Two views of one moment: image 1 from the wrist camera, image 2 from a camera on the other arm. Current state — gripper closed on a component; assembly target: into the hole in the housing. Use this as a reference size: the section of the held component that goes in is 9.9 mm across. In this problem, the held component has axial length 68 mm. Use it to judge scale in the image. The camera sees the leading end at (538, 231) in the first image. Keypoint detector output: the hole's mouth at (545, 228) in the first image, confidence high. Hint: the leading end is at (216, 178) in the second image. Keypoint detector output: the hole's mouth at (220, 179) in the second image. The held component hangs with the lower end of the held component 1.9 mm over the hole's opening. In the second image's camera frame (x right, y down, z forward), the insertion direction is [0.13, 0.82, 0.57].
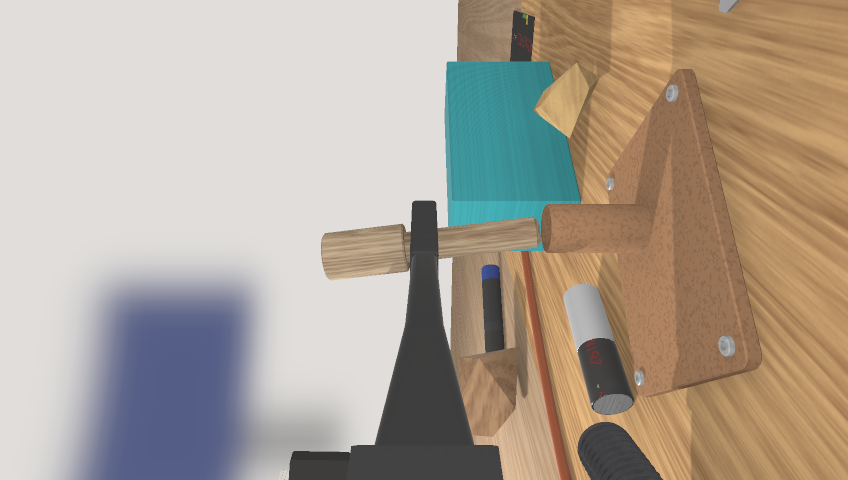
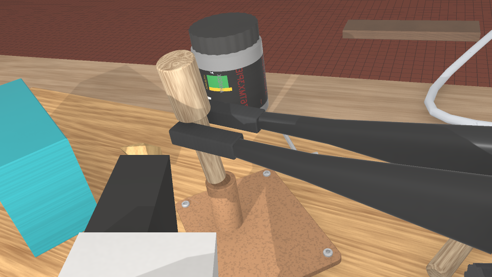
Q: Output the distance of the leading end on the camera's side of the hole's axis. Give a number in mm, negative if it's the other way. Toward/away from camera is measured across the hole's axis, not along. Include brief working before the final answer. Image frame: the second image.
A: The second image: leading end at (216, 178), hole at (220, 179)
The first image: leading end at (538, 231), hole at (545, 228)
Let g be the gap along the axis, d the offset away from the second image's camera, and s the offset to the right in the second image
s ≈ -1.6 mm
In the second image it looks 1.1 mm out along the axis: 0.77 g + 0.63 d = 1.1
In the first image it looks 0.9 mm across the axis (down is positive): -0.98 d - 0.2 s = 0.9
Solving: g = 1.9 mm, d = -0.6 mm
=> +0.6
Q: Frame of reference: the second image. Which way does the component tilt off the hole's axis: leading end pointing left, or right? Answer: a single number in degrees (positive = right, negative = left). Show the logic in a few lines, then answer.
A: Leading end at (216, 178)
50 mm back along its center line: (188, 97)
If it were straight, that would be at (197, 88)
The difference has a component of 10.7 px left
At about 2.39 px/mm, that's 10.7 / 2.39 = 4.5 mm
Its rear end leans asin(4.5 / 50) = 5° that way, so its leading end points right
=> +5
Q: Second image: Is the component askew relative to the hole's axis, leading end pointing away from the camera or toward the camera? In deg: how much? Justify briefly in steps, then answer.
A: Leading end at (216, 178)
50 mm back along its center line: (188, 97)
If it were straight, that would be at (197, 88)
The difference has a component of 5.8 px toward the camera
At about 1.1 px/mm, that's 5.8 / 1.1 = 5.3 mm
Its rear end leans asin(5.3 / 50) = 6° that way, so its leading end points away from the camera
=> Away, 6 degrees
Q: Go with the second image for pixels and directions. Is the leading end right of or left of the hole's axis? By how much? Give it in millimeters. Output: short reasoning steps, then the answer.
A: Leading end at (216, 178), hole at (220, 179)
Gap along the axis ≈ 1.9 mm
Pushed straight in, it lands at (217, 181)
Its miss has a component of 3.2 px left
Scale that way ≈ 2.03 px/mm
Offset = 3.2 / 2.03 = 1.6 mm
=> Left, 1.6 mm
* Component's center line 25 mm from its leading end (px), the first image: (459, 241)
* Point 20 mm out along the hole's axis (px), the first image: (481, 228)
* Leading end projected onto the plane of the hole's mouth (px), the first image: (544, 231)
